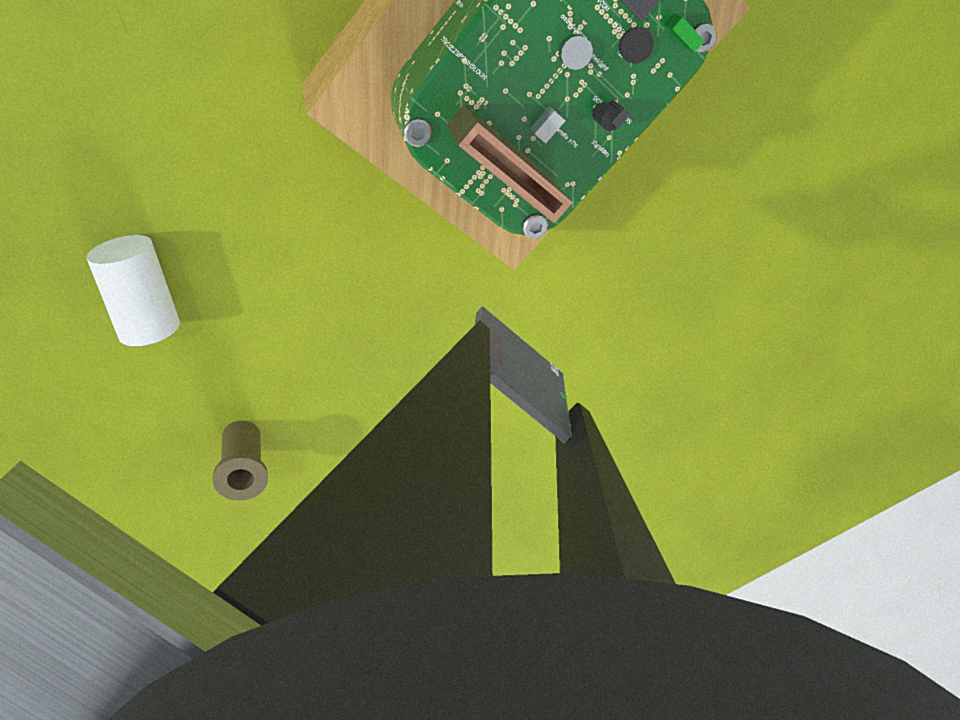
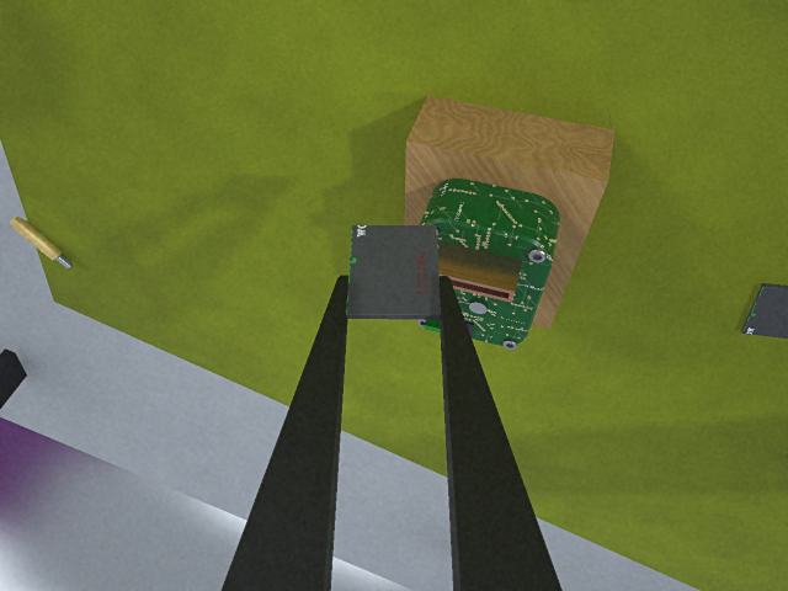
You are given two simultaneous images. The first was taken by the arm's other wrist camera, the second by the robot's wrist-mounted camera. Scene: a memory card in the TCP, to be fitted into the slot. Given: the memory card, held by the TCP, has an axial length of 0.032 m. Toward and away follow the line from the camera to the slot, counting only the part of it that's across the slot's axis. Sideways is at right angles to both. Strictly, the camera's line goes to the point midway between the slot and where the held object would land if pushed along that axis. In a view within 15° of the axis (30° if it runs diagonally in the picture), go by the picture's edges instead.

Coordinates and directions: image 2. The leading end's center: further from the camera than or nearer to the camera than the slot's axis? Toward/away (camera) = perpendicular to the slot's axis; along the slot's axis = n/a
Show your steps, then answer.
Image 2: leading end at (394, 227), slot at (471, 287)
Image 1: leading end at (520, 343), slot at (517, 174)
Let g be the gap along the axis, d the offset away from image 2's camera, and s the offset to the right in image 2
s ≈ -28.2 mm
In image 2 it looks -10.4 mm out along the axis: 0.79 g + 0.61 d + 0.06 s = -10.4
In image 1 it looks -21.2 mm across the axis (right is positive): 1.0 d - 0.06 s = -21.2
Solving: g = 6.7 mm, d = -22.9 mm
Answer: nearer

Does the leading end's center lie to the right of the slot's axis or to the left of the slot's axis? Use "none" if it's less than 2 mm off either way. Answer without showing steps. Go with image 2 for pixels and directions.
left

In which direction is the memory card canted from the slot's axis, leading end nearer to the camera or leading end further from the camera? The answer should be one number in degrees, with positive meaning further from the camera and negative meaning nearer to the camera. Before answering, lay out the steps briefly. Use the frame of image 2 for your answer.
If it were straight, the memory card would be seen about 49° from end-on
It's seen about 45° from end-on
Its back end leans 49 - 45 = 4° nearer to the camera, so its leading end points further from the camera
Answer: 4
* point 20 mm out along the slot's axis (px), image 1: (543, 210)
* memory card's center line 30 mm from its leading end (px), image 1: (521, 398)
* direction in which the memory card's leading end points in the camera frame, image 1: [0.03, -0.37, 0.93]
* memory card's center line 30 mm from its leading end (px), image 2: (393, 310)
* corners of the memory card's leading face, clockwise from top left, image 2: (352, 224), (436, 225), (435, 230), (352, 229)
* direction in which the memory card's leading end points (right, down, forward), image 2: [0.00, -0.78, 0.62]
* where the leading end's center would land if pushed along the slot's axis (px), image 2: (401, 211)
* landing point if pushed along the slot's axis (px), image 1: (512, 328)

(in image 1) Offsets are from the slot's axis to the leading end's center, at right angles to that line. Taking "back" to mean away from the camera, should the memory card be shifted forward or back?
forward

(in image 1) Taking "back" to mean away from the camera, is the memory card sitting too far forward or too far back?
too far back
